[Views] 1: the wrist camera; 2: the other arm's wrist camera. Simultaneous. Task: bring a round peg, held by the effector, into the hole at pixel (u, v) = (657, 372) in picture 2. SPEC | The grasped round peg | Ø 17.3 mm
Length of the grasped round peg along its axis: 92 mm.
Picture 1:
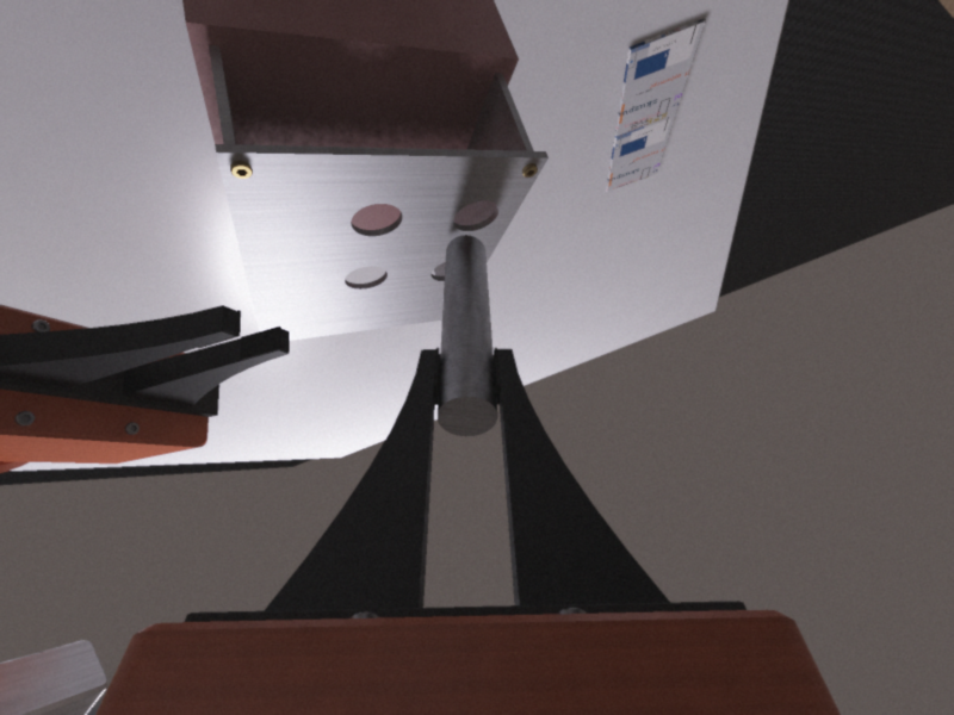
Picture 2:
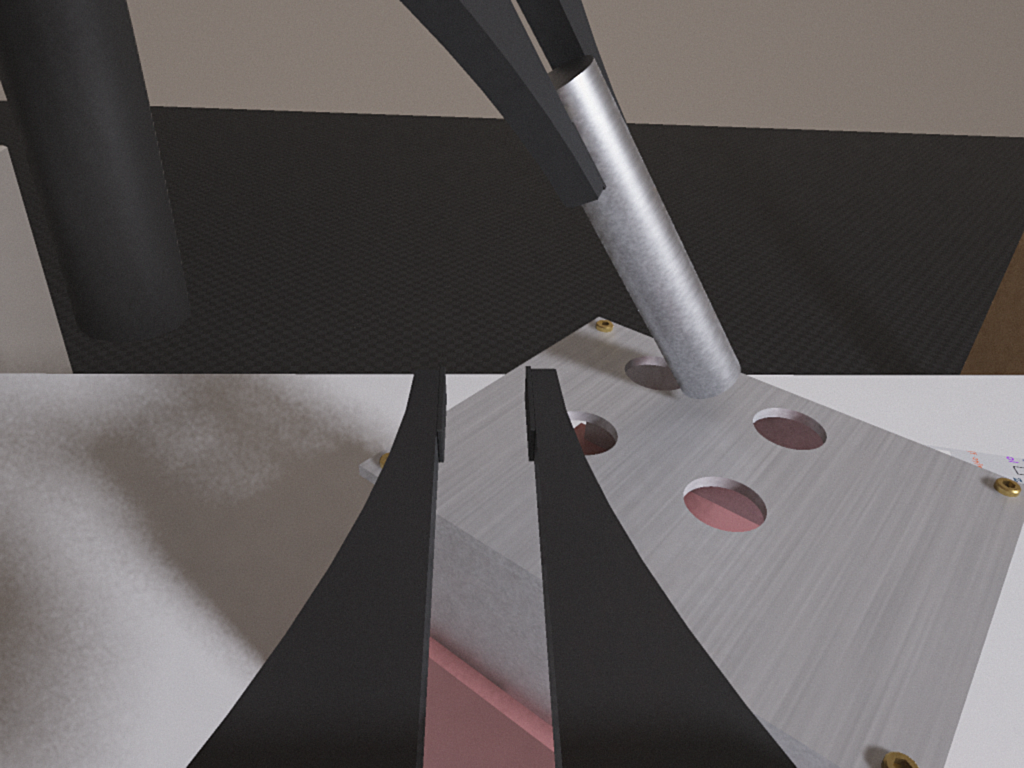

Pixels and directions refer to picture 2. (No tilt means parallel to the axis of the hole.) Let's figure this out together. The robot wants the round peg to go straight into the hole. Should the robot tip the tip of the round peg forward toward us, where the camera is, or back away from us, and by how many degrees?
Forward toward us, 13 degrees.
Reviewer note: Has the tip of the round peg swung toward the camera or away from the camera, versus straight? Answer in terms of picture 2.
The tip has swung 13° away from the camera.
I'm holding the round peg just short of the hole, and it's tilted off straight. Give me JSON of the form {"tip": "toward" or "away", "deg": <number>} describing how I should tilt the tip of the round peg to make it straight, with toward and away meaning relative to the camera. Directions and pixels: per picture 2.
{"tip": "toward", "deg": 13}
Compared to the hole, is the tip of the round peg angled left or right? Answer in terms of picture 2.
Right.
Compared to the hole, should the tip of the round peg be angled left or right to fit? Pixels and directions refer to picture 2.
Left.
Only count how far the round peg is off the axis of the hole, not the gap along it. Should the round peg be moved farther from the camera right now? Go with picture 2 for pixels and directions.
Yes
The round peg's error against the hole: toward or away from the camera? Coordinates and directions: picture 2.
Toward
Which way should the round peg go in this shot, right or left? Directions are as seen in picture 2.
It should go left.
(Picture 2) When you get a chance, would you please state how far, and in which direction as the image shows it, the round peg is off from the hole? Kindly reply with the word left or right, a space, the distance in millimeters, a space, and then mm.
right 14.8 mm
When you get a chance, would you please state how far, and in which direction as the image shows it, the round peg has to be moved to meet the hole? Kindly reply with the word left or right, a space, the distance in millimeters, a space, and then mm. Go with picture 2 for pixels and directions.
left 14.8 mm
